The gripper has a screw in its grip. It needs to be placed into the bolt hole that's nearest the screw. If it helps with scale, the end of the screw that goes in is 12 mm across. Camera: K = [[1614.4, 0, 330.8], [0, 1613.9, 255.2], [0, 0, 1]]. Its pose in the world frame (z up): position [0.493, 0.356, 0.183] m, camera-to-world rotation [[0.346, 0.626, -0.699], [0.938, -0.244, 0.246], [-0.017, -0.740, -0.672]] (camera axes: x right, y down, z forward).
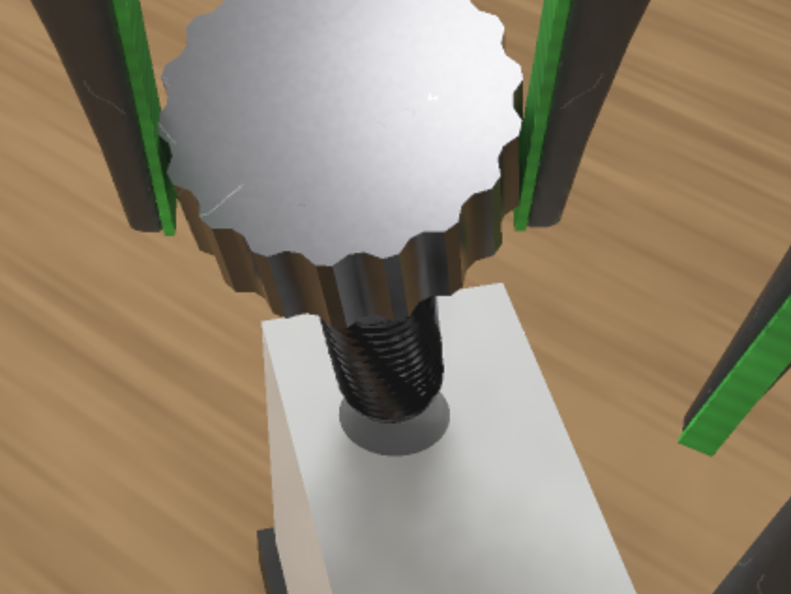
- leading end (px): [391, 374]
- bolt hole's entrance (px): [394, 413]
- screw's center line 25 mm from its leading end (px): [371, 276]
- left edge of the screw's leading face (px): [338, 375]
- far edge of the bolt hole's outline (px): [394, 373]
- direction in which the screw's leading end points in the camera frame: [0.11, 0.44, 0.89]
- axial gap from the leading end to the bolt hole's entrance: 6 mm
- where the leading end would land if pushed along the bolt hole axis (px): [390, 410]
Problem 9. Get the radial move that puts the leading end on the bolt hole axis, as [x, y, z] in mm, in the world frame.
[0.7, 0.2, 0.0]
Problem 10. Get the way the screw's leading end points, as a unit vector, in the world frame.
[-0.31, 0.21, -0.93]
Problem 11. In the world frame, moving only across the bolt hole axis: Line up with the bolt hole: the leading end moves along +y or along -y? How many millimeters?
0 mm
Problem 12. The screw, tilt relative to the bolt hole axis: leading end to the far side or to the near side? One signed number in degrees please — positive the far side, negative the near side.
22
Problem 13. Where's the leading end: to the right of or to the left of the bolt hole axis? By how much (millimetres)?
0 mm
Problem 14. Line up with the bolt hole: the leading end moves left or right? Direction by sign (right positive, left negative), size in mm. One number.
0
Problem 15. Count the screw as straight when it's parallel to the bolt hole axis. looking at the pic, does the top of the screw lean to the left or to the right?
left
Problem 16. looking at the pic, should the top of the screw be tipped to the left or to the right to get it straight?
right
